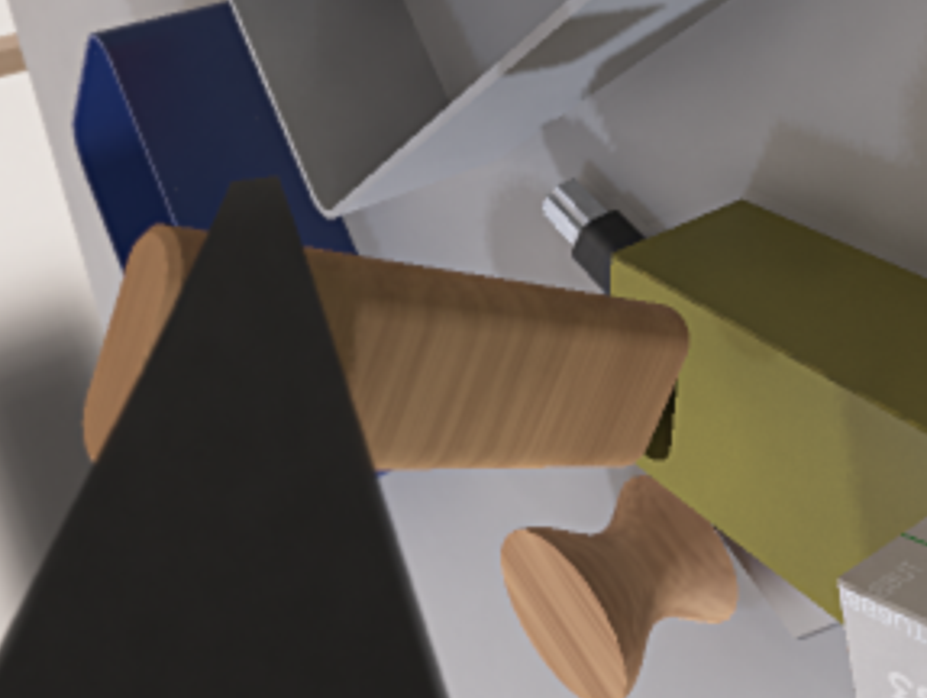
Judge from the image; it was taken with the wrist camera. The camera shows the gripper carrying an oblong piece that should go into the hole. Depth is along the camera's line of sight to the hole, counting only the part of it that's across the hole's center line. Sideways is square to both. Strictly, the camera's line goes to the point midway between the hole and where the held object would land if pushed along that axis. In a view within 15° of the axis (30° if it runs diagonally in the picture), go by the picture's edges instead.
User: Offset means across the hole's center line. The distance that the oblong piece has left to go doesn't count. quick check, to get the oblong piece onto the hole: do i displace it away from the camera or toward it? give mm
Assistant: away from the camera, 27 mm
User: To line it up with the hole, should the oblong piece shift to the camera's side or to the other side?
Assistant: the other side
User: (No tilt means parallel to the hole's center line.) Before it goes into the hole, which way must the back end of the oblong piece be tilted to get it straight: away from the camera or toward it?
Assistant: The back end must be tilted 24° away from the camera.
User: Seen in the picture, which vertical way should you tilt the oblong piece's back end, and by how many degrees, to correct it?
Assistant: Down, 17°
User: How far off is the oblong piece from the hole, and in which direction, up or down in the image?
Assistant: 3 mm up
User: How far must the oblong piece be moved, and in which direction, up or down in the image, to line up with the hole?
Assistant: 3 mm down
